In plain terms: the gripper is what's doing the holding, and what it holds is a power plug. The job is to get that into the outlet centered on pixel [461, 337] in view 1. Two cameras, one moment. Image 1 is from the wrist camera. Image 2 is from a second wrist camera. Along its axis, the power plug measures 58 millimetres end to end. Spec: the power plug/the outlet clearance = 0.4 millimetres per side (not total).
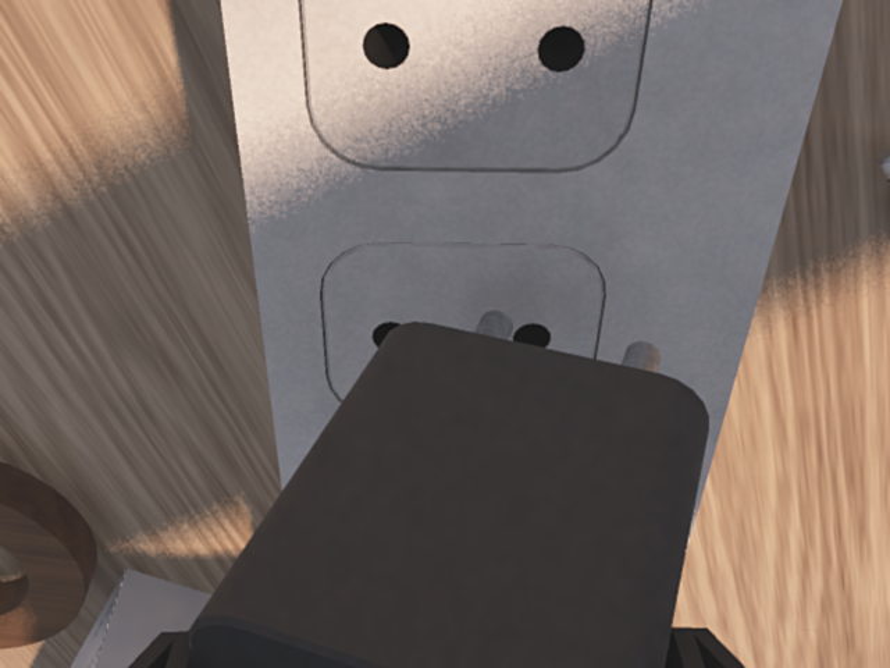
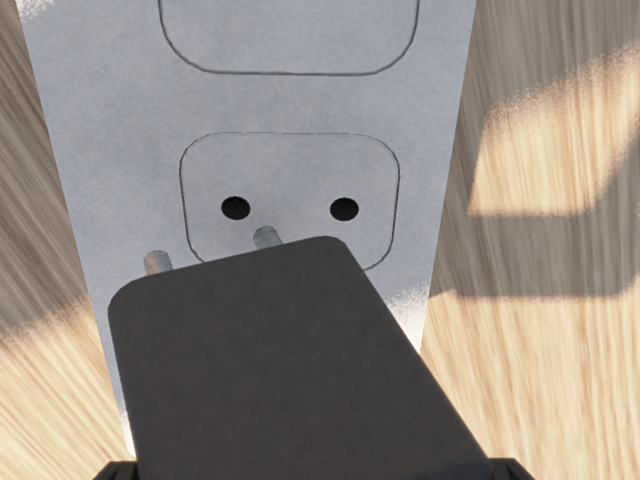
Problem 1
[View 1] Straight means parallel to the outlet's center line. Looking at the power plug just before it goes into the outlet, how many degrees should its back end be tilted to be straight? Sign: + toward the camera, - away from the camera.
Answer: -3°

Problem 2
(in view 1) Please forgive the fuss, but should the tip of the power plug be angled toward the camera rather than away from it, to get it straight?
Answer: Yes

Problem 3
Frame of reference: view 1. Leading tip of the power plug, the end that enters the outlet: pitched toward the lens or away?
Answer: Away

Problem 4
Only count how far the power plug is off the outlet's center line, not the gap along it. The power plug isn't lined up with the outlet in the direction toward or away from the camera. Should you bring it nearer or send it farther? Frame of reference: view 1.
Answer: Farther

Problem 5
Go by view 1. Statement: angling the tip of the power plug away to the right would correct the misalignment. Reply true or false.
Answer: false

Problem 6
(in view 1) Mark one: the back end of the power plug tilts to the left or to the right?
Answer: left

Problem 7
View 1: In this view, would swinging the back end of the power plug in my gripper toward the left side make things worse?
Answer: Yes

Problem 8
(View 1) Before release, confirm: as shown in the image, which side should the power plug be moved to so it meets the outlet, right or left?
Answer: Left

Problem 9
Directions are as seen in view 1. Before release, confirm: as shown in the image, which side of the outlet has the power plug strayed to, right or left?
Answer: Right
